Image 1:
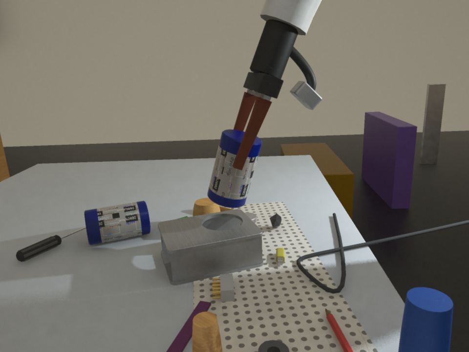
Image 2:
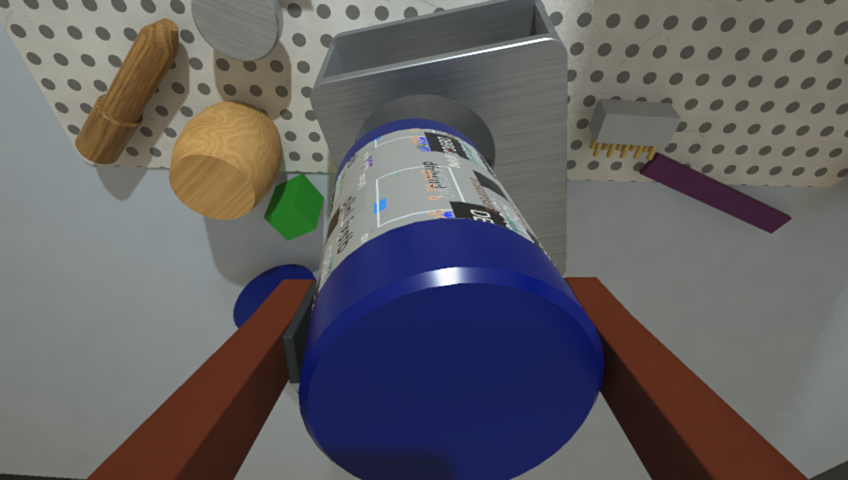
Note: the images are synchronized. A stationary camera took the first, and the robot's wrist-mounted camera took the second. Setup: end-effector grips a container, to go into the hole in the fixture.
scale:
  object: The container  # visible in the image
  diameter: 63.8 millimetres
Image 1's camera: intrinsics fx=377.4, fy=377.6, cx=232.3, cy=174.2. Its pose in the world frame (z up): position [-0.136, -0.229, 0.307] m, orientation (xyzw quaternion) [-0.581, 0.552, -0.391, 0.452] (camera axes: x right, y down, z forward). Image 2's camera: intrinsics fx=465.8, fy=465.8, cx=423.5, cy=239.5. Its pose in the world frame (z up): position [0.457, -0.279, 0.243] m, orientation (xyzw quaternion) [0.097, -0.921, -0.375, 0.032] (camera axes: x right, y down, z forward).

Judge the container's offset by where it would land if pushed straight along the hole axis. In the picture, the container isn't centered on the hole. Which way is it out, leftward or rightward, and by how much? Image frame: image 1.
Rightward, 8 mm

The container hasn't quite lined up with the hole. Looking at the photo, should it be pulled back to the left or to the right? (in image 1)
It should be pulled back to the left.

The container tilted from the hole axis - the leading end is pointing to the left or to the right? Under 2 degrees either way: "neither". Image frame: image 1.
Left

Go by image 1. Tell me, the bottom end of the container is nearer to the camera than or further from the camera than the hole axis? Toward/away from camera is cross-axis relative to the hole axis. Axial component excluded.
Further

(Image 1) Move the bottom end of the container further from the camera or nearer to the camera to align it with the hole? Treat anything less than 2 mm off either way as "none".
Nearer

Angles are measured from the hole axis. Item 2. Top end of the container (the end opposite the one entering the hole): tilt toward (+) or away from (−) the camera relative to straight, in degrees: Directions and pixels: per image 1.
5.6°

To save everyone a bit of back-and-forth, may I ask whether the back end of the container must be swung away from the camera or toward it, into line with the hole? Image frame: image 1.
Away

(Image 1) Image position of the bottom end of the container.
[226, 198]

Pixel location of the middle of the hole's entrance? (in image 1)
[222, 221]

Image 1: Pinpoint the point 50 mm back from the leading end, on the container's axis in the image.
[233, 171]

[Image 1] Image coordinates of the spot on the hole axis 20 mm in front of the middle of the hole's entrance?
[221, 210]

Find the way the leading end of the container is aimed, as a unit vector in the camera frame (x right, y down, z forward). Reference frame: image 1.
[-0.24, 0.90, 0.35]

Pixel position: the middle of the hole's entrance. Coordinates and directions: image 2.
[424, 160]

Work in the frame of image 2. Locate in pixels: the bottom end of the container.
[413, 195]

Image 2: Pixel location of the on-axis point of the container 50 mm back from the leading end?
[426, 257]

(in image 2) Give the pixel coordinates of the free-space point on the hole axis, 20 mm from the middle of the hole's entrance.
[423, 185]

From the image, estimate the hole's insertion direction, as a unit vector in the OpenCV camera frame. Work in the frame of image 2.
[0.01, -0.70, 0.72]

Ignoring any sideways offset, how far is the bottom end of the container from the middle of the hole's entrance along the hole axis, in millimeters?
38 mm

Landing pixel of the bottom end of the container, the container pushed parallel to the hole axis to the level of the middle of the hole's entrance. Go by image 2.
[415, 144]

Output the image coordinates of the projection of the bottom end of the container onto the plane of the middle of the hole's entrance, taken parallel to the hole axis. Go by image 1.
[227, 220]

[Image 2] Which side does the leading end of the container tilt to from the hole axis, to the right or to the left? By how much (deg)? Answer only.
Left, 6.0 degrees

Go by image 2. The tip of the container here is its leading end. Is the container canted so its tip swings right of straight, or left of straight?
Left
